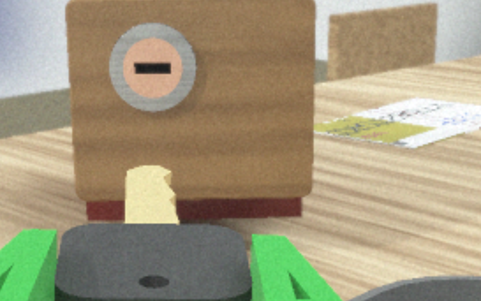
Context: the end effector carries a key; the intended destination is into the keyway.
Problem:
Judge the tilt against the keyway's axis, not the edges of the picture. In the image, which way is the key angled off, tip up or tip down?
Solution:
Tip up
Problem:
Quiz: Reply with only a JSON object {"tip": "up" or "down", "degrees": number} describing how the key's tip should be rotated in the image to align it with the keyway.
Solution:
{"tip": "down", "degrees": 5}
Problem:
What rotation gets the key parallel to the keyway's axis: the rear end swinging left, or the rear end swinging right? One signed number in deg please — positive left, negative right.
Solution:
2
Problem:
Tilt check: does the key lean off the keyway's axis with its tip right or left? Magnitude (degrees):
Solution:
2 degrees left
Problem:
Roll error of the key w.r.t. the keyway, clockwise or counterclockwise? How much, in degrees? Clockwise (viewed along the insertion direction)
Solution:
3 degrees clockwise
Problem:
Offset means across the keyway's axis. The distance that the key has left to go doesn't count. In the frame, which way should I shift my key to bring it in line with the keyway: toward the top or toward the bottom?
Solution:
top
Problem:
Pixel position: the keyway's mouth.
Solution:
[152, 68]
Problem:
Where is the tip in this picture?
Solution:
[151, 171]
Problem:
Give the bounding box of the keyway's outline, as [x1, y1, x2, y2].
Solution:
[134, 62, 171, 74]
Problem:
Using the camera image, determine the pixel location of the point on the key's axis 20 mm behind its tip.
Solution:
[152, 214]
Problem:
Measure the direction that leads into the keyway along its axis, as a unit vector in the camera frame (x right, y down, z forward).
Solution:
[-0.01, -0.36, 0.93]
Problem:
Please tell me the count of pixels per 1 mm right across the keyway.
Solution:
4.2
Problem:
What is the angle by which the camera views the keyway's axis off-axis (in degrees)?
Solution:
9
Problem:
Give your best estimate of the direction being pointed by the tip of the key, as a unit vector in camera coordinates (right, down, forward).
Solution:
[-0.05, -0.44, 0.90]
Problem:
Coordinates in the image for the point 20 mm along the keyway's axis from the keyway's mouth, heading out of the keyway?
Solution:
[150, 82]
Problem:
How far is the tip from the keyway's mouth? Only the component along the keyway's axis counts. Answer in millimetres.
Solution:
Hard to tell when looking along the axis: roughly 83 to 112 mm. A side view would help.
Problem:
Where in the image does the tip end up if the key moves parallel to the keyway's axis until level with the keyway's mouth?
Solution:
[162, 83]
